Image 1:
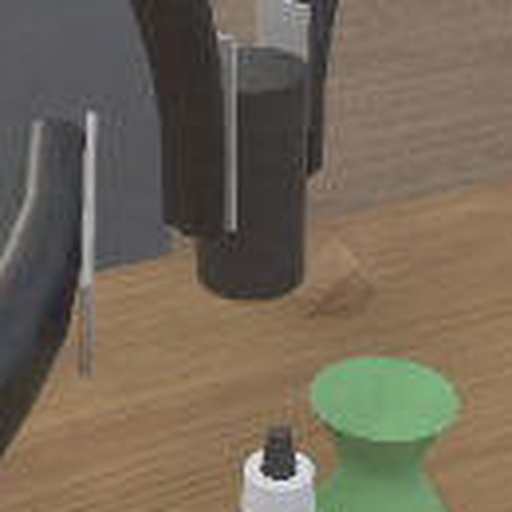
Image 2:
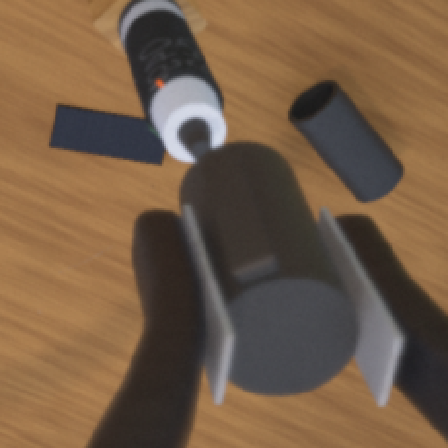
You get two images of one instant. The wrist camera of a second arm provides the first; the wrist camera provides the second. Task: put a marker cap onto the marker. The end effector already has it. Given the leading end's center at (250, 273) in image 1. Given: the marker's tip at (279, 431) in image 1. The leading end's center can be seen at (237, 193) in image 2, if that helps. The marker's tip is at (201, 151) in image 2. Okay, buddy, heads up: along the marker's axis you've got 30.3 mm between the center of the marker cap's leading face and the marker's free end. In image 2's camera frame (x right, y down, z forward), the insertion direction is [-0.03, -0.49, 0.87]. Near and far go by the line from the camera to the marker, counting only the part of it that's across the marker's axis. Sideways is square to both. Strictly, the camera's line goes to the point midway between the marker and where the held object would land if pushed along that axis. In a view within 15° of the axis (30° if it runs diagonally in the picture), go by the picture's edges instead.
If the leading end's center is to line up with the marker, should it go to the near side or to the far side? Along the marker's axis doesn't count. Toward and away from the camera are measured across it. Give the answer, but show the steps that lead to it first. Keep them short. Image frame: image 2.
Image 2: leading end at (237, 193), marker at (201, 151)
Image 1: leading end at (250, 273), marker at (279, 431)
Let g be the gap along the axis, d the offset away from image 2's camera, and s the offset to the right in image 2
s ≈ 2.9 mm
In image 2 it looks 8.4 mm out along the axis: 0.46 g + 0.89 d - 0.01 s = 8.4
In image 1 it looks 26.7 mm out along the axis: 0.81 g - 0.07 d + 0.58 s = 26.7
Solving: g = 30.3 mm, d = -6.2 mm
Answer: far side
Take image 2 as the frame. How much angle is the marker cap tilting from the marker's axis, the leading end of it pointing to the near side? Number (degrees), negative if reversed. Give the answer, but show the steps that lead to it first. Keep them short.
If it were straight, the marker cap would be seen about 30° from end-on
It's seen about 30° from end-on
Its tail end leans 30 - 30 = 0°
Answer: 0
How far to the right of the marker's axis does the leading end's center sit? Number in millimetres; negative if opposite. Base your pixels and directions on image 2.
2.9
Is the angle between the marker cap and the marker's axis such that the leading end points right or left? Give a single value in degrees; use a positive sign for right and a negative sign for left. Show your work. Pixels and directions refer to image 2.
Leading end at (237, 193)
30 mm back along its center line: (272, 300)
If it were straight, that would be at (282, 295)
The difference has a component of 10.8 px left
At about 7.58 px/mm, that's 10.8 / 7.58 = 1.4 mm
Its tail end leans asin(1.4 / 30) = 3° that way, so its leading end points right
Answer: 3
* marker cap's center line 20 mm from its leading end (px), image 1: (250, 171)
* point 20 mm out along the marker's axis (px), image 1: (281, 336)
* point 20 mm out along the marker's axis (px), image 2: (221, 200)
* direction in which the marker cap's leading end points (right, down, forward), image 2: [0.01, -0.51, 0.86]
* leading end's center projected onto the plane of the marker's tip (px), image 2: (204, 118)
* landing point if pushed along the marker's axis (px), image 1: (248, 418)
